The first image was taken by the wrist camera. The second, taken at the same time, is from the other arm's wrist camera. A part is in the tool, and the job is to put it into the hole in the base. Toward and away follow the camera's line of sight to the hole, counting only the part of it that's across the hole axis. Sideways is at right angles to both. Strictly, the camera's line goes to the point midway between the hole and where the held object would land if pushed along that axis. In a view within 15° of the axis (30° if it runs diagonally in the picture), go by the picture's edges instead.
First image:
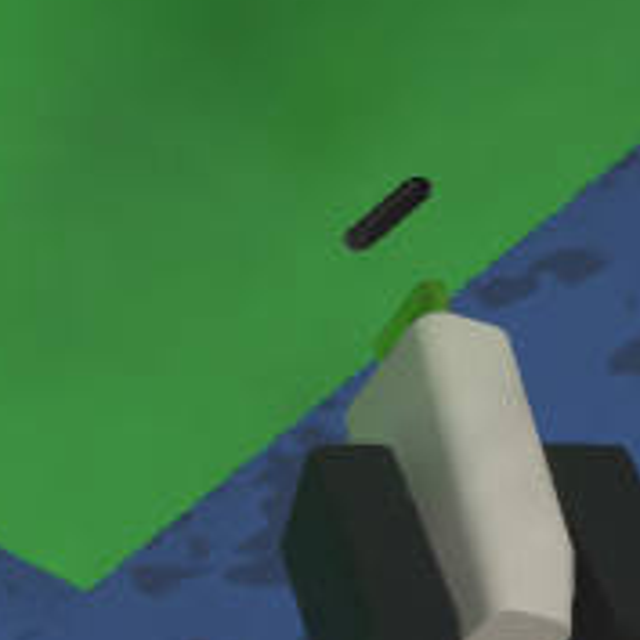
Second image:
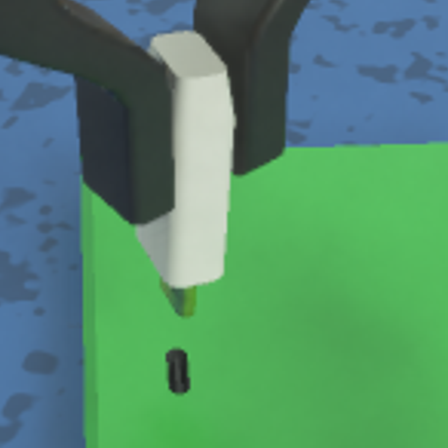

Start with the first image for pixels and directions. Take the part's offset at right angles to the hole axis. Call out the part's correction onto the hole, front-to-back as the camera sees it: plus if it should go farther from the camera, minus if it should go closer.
-1 mm
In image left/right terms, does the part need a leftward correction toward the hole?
No
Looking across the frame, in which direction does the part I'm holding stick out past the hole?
To the left.
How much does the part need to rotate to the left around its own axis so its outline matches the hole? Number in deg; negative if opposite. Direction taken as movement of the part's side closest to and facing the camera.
-18
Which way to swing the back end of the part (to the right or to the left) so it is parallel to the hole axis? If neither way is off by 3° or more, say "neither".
Right
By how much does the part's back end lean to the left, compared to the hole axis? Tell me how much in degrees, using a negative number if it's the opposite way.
4
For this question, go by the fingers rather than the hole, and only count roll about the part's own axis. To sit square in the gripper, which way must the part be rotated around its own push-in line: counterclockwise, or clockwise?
It must be rotated counterclockwise, by 15 degrees.
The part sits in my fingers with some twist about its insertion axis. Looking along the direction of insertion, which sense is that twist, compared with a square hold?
Clockwise
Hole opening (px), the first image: (387, 214)
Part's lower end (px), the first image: (408, 316)
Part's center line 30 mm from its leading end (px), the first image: (481, 603)
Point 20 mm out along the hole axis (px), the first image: (447, 374)
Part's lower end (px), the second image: (177, 299)
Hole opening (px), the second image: (177, 370)
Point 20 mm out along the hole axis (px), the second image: (178, 257)
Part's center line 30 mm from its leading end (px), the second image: (186, 94)
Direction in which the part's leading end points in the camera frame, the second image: [-0.04, 0.74, 0.67]
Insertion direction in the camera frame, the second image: [-0.01, 0.70, 0.71]
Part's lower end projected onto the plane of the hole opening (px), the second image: (176, 363)
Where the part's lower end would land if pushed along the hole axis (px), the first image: (375, 225)
